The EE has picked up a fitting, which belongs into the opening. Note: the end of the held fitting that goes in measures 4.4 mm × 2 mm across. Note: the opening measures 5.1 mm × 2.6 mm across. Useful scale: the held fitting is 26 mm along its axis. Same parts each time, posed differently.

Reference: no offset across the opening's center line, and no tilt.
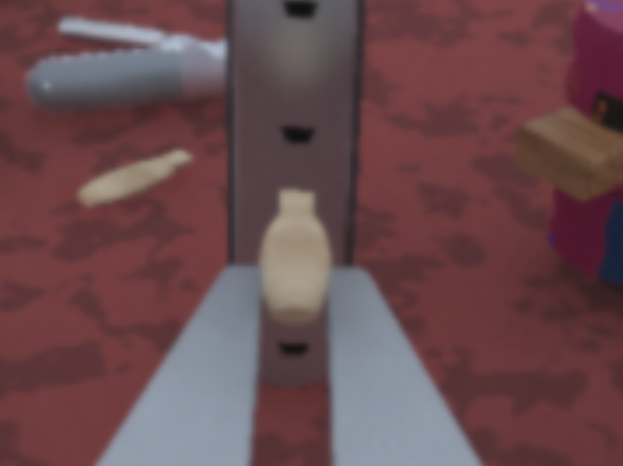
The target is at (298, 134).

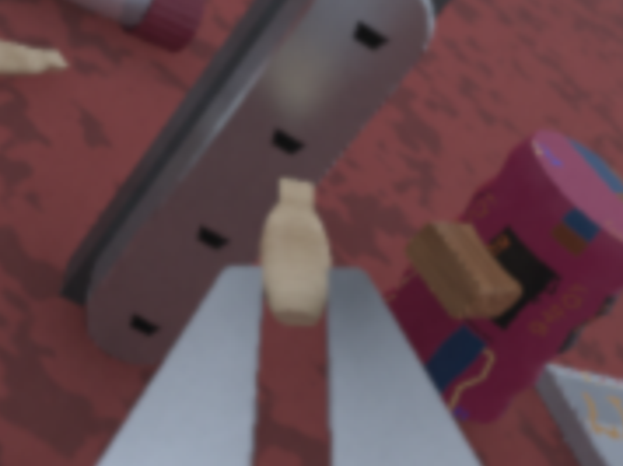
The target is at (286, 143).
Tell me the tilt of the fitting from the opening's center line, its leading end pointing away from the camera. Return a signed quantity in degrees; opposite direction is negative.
-3
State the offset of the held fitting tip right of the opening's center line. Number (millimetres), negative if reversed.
1
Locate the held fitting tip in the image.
(294, 187)
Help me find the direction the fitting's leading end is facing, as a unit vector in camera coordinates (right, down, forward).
[0.01, -0.59, 0.81]

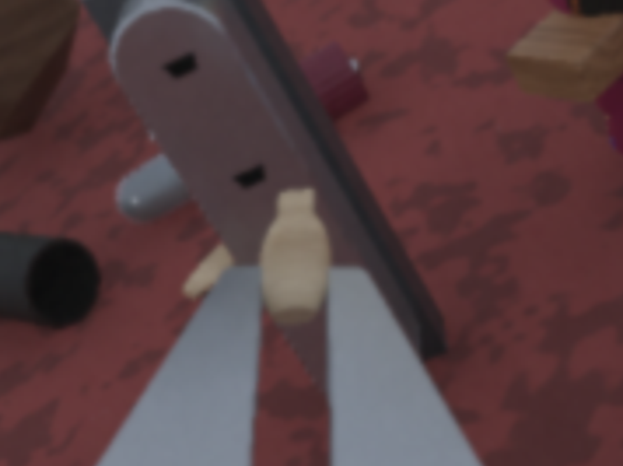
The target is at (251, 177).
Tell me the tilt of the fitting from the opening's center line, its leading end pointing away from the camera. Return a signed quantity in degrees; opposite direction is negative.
0
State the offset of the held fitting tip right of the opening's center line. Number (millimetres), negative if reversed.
6
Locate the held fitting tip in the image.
(297, 197)
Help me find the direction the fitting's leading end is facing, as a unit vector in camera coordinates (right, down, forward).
[0.03, -0.53, 0.85]

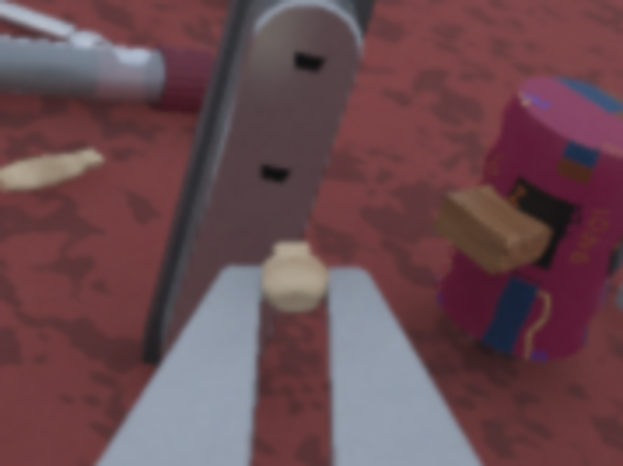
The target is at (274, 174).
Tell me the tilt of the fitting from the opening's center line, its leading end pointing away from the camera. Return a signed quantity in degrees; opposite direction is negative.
21
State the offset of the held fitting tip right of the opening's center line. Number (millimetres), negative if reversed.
1
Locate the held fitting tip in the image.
(292, 251)
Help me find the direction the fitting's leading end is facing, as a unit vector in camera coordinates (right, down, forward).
[0.00, -0.18, 0.98]

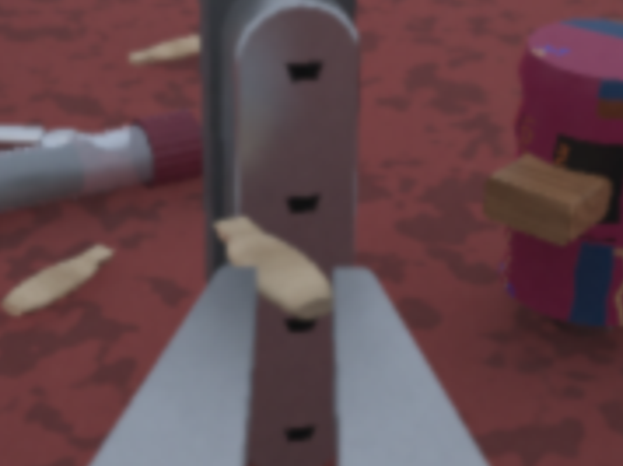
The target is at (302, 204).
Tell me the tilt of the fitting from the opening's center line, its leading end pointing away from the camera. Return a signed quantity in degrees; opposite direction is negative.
0
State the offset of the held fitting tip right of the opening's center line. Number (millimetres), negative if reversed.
-10
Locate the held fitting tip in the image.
(229, 226)
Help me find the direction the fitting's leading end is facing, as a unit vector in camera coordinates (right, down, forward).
[-0.41, -0.34, 0.84]
